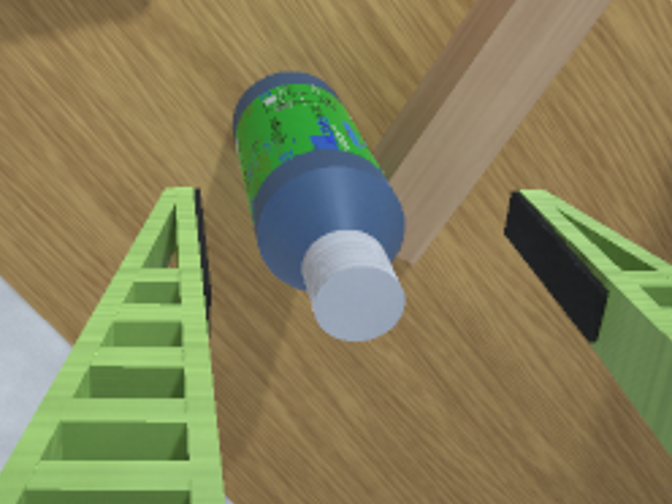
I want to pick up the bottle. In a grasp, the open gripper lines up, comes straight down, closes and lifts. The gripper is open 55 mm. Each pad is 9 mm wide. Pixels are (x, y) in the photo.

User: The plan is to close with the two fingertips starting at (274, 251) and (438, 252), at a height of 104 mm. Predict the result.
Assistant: It's held firmly, and lifts cleanly.
